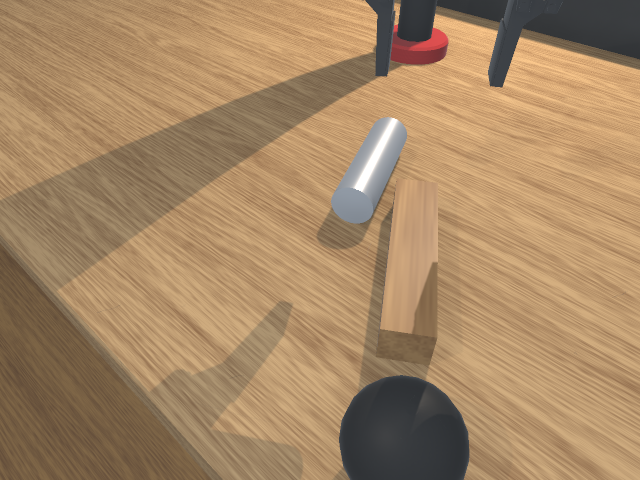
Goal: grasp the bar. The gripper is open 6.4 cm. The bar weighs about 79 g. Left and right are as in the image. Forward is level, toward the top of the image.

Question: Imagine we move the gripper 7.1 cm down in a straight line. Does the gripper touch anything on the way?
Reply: No
